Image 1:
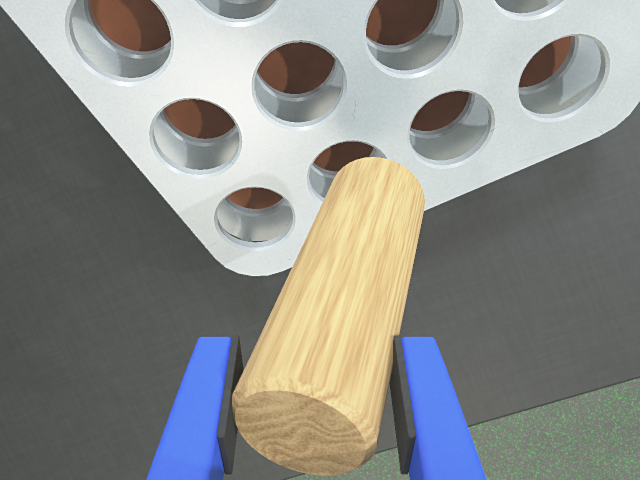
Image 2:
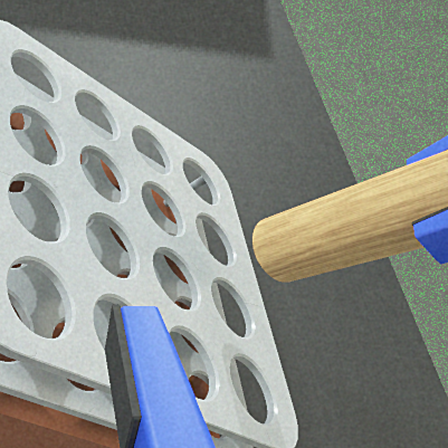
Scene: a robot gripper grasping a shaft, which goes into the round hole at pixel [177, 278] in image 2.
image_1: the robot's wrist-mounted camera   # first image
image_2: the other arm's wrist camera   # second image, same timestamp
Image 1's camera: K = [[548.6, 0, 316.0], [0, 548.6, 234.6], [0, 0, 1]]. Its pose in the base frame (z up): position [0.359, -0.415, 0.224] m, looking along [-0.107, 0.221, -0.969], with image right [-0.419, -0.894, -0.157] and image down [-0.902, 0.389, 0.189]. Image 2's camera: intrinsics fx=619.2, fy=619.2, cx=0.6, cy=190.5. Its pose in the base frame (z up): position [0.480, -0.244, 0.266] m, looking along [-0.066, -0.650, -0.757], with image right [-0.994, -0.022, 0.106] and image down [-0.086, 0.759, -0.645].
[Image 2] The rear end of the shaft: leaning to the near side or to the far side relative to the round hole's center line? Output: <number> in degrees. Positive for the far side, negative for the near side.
-19

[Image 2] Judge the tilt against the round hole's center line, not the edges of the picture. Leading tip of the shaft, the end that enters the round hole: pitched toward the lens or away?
Away

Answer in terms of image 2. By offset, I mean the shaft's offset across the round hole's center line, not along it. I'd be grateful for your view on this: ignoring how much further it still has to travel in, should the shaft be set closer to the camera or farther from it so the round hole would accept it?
closer

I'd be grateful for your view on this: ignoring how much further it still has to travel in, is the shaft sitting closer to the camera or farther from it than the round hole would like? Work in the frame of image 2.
farther

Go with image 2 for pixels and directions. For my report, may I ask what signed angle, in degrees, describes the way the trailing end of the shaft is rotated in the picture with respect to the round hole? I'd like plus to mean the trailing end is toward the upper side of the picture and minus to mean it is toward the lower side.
-7°

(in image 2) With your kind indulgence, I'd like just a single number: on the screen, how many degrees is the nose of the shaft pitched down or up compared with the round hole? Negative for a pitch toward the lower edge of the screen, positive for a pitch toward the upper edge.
+7°

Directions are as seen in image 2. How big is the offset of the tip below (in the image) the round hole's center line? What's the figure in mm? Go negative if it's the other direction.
9

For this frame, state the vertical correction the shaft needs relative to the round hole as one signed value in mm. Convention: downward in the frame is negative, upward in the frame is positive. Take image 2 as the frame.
+9 mm
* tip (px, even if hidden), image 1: (377,196)
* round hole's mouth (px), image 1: (299,88)
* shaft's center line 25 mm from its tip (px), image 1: (361,247)
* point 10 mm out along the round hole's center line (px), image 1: (301,102)
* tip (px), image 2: (274,250)
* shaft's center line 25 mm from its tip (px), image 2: (325,234)
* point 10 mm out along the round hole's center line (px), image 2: (196,268)
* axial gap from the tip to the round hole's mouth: 31 mm
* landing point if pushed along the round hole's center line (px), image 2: (214,281)
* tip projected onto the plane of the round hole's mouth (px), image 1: (362,143)
